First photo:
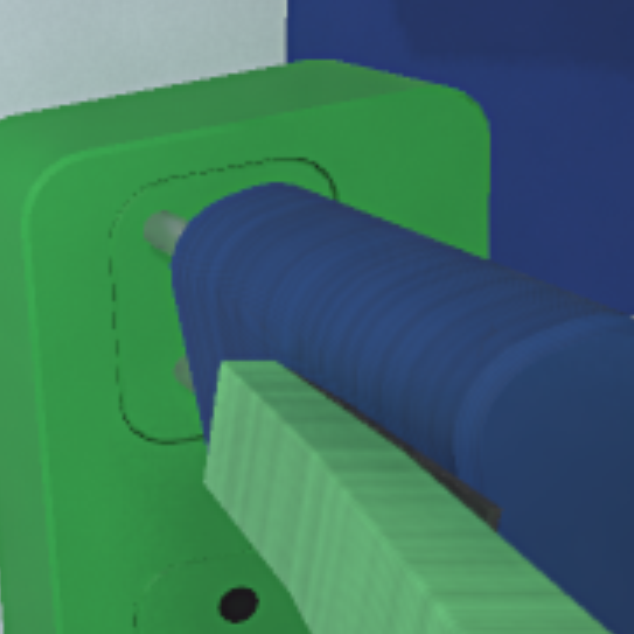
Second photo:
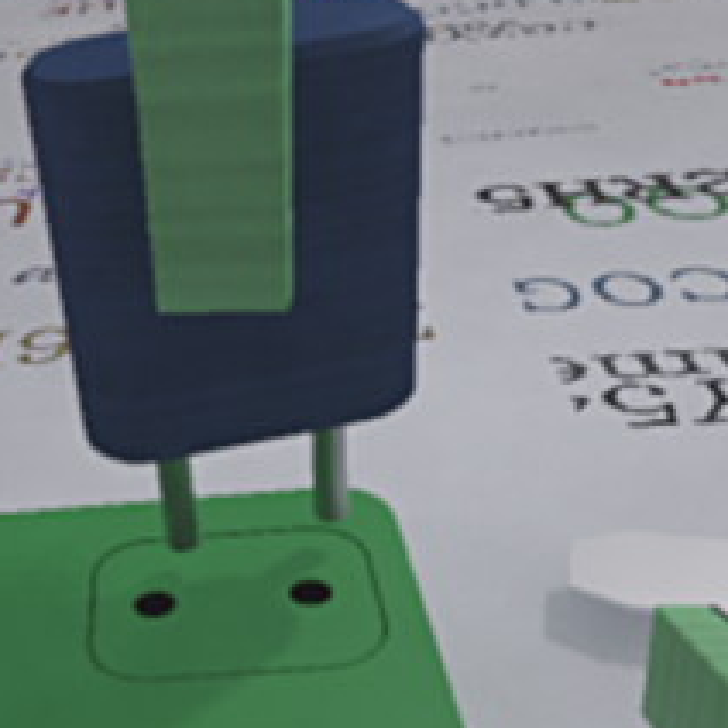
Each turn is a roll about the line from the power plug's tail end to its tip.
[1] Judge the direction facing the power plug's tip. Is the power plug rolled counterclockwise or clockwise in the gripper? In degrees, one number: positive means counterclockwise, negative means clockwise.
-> -19

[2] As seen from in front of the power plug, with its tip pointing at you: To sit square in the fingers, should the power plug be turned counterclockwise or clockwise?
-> Counterclockwise

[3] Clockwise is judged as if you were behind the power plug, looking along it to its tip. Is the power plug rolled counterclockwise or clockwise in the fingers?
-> Counterclockwise
